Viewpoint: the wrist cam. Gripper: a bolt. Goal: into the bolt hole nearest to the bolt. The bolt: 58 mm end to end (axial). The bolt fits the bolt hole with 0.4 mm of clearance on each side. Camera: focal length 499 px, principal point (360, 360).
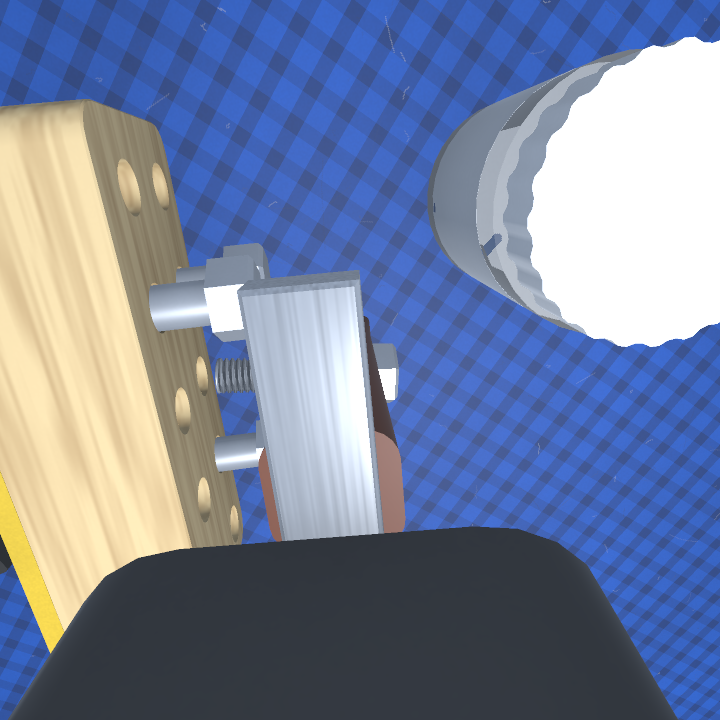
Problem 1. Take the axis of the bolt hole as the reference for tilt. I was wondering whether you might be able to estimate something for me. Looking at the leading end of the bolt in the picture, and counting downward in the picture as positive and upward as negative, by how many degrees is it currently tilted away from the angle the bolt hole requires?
-6°
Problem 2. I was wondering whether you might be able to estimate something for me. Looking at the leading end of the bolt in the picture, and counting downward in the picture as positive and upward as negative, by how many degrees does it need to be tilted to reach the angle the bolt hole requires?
+6°
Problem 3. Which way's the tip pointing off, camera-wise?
Toward the camera.
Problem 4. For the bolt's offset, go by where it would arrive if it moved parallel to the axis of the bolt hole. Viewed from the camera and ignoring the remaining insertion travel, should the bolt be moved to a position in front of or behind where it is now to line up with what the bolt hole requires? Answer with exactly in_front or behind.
in_front
